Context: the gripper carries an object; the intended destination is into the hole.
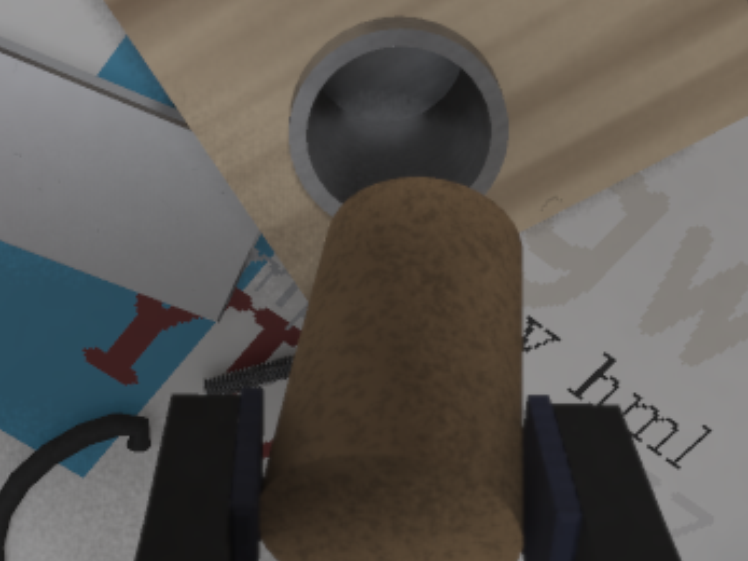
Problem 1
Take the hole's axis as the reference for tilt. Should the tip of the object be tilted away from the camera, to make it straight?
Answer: Yes

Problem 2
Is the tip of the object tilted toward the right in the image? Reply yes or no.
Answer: yes

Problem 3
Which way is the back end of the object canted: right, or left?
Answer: It's canted left.

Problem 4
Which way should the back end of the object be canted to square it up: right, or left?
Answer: It should be canted right.

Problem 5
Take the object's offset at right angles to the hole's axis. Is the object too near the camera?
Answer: No

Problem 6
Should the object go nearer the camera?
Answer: Yes

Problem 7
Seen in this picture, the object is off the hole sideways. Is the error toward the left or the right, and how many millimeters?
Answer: Toward the right, 1.0 mm
